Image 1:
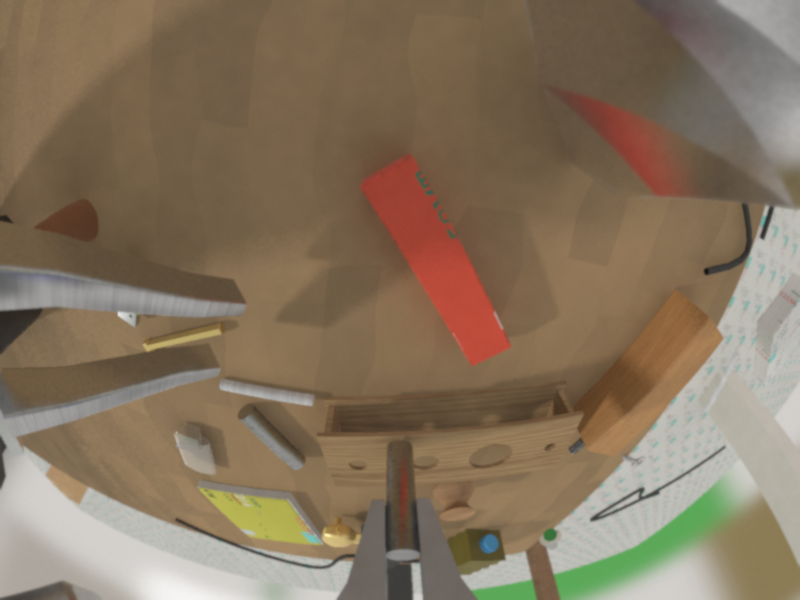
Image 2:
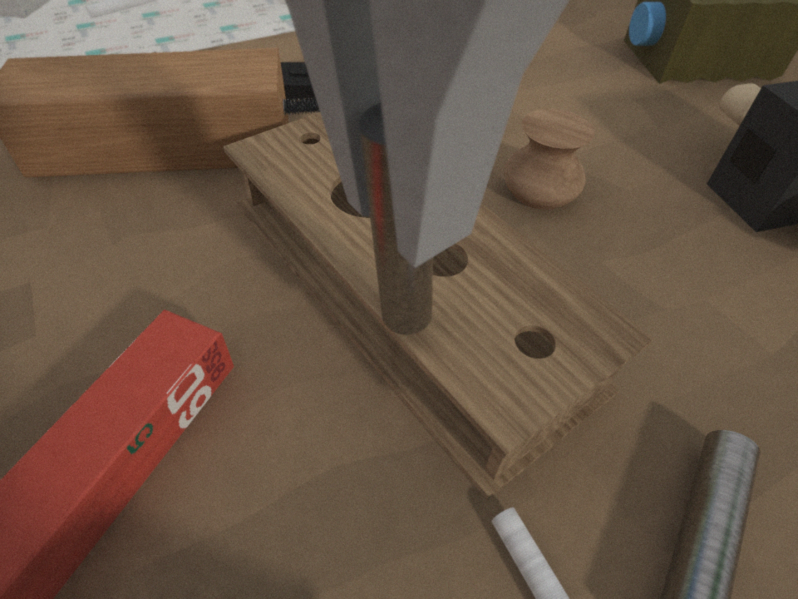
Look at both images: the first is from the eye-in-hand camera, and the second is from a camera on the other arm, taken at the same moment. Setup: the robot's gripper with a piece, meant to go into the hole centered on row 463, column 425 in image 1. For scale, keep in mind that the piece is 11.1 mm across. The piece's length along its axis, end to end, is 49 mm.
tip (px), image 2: (407, 313)
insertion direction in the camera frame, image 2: [-0.03, 0.65, 0.76]
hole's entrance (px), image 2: (442, 257)
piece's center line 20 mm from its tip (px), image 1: (400, 486)
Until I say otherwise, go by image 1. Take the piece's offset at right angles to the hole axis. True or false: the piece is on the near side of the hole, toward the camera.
True
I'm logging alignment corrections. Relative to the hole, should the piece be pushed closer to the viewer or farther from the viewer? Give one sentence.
It should be pushed farther from the viewer.
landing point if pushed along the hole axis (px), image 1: (399, 440)
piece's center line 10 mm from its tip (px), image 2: (405, 285)
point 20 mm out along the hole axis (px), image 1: (429, 499)
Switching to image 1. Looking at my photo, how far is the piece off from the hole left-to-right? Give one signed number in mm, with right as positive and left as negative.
-11.0 mm
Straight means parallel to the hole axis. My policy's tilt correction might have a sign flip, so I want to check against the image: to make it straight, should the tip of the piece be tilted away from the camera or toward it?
The tip should be tilted toward the camera.
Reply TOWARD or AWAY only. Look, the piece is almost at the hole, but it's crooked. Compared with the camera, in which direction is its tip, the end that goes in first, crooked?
AWAY
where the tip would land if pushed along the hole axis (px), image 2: (406, 325)
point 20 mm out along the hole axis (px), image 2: (450, 194)
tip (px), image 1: (399, 448)
